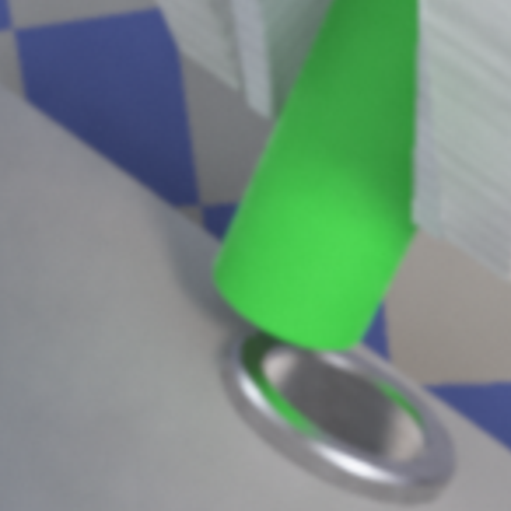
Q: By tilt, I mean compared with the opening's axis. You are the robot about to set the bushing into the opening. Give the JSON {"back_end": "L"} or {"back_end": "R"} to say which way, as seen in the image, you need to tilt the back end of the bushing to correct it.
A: {"back_end": "R"}
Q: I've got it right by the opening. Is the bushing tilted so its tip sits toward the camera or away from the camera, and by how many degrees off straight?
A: Tip away from the camera, 4°
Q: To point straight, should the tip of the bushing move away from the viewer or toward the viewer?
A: toward
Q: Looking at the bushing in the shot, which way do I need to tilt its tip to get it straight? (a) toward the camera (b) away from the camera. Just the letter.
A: a
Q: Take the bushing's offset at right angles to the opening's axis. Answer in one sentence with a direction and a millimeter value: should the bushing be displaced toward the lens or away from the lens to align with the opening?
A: It should be displaced 5.0 mm toward the lens.
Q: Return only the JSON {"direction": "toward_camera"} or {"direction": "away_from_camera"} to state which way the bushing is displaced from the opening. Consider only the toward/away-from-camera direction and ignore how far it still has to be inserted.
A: {"direction": "away_from_camera"}
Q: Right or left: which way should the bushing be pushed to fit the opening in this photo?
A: It should be pushed to the right.
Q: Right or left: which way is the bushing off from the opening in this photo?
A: It's off to the left.
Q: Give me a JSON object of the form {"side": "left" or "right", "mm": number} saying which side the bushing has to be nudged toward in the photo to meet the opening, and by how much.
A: {"side": "right", "mm": 6.9}
